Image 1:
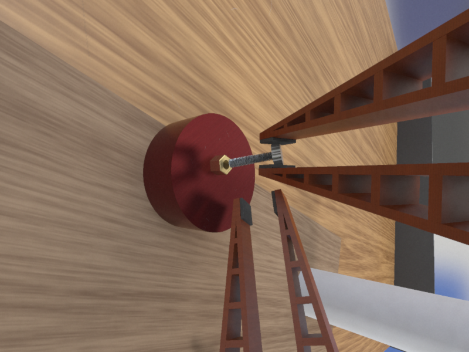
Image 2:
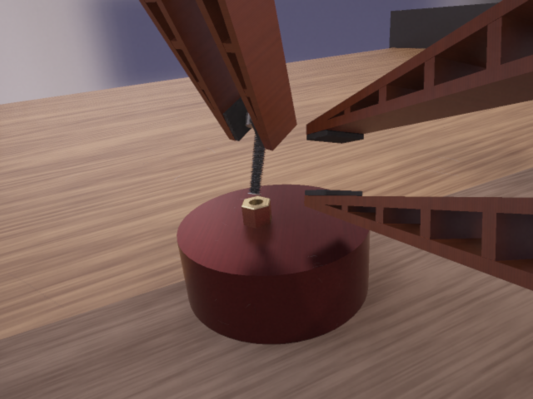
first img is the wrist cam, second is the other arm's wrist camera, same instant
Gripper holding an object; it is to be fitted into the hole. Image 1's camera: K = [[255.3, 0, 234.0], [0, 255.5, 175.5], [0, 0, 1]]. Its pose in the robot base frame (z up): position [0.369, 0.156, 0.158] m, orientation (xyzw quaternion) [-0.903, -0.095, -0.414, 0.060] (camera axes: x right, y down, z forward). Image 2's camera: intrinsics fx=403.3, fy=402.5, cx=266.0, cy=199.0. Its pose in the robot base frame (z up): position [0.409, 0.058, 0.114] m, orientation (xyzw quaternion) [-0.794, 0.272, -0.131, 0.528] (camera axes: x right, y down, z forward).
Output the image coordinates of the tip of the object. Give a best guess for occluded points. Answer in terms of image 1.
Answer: (229, 163)
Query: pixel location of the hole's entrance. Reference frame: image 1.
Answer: (226, 164)
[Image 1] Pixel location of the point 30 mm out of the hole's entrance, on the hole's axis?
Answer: (262, 161)
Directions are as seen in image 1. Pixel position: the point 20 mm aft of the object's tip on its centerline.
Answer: (258, 158)
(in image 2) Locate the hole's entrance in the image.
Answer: (256, 202)
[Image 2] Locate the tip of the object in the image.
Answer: (254, 194)
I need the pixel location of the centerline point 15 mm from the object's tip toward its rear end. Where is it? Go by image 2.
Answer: (258, 160)
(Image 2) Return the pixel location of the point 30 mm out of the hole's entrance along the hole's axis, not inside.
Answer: (249, 135)
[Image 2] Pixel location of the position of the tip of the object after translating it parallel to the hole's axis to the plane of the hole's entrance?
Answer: (255, 201)
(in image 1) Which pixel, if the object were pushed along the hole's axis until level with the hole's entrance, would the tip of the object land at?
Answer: (226, 163)
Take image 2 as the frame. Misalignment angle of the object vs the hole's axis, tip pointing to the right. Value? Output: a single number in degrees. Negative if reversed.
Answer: -12
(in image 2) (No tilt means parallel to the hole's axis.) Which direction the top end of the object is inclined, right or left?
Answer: It is inclined to the right.
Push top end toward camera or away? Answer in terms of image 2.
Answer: toward
